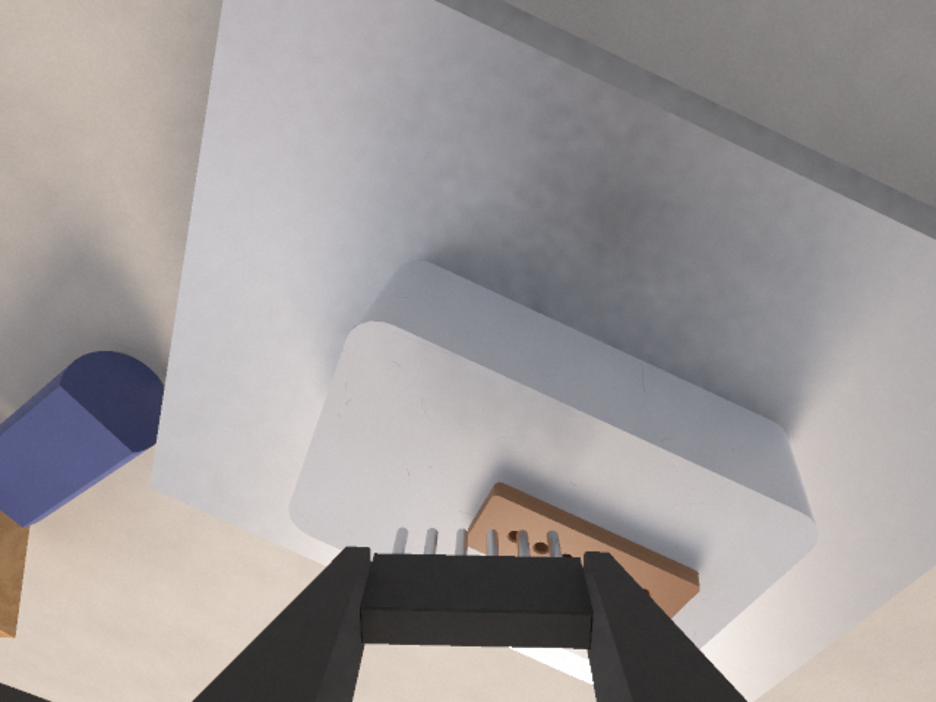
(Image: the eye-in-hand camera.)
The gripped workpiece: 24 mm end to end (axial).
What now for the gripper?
Tilt the gripped workpiece's back end 9.2° to the left and 16.2° further from the camera, pivoting on its leading end. Twist it 23.1° clockwise, as seen from its back end. Move the gripped workpiece 18.3 mm to the right and 9.2 mm further from the camera. Then guide it straight in.

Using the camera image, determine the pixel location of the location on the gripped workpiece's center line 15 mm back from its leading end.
(476, 589)

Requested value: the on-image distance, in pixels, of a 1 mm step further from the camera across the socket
3.8

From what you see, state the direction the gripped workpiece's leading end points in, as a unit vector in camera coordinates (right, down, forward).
[0.02, -0.28, 0.96]

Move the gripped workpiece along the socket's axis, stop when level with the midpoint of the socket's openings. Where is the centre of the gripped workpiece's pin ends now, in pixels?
(483, 509)
